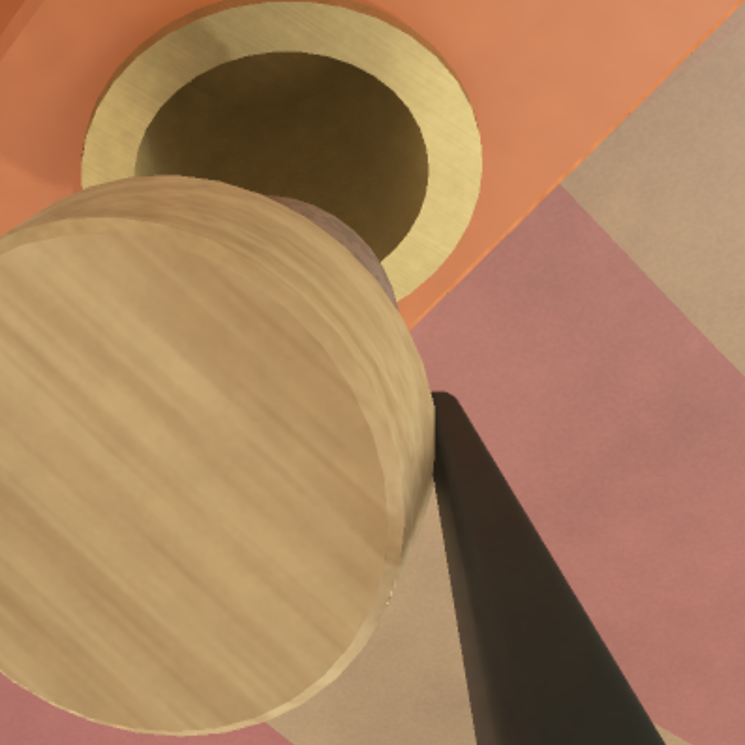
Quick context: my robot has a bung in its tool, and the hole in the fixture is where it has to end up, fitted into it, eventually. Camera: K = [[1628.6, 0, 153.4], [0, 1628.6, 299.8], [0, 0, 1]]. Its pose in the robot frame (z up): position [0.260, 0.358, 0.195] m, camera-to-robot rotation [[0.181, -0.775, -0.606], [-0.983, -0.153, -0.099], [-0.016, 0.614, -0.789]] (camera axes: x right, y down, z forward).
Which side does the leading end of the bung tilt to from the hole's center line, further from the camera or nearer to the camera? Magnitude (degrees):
21 degrees further

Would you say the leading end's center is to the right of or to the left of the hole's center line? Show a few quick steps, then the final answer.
Leading end at (270, 322), hole at (280, 181)
Gap along the axis ≈ 19.2 mm
Pushed straight in, it lands at (263, 212)
Its miss has a component of 19.4 px to the left
Scale that way ≈ 9.21 px/mm
Offset = 19.4 / 9.21 = 2.1 mm
=> left

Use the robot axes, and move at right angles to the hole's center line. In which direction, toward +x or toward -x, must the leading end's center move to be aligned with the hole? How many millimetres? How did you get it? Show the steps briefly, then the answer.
Move to the right ≈ 2.1 mm, along [0.28, -0.96, 0.00]
Move further from the camera ≈ -3.9 mm, along [-0.96, -0.28, 0.00]
x: 2.1 × 0.28 + -3.9 × -0.96 = 4.3 mm
=> 4.3 mm +x

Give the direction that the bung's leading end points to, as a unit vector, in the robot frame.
[-0.26, -0.37, -0.89]

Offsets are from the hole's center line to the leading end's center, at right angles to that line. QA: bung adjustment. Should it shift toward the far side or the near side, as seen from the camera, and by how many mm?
Near side, 3.9 mm

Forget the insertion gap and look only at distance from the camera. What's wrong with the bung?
Too far from the camera.

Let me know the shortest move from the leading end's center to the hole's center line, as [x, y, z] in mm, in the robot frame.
[4.4, -0.9, 0.0]

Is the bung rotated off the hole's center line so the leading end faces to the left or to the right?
right
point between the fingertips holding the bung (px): (156, 409)
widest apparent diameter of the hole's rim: 294 px
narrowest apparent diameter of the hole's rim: 244 px
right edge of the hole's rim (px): (428, 169)
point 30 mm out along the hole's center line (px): (295, 359)
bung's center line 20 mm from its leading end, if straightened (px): (279, 459)
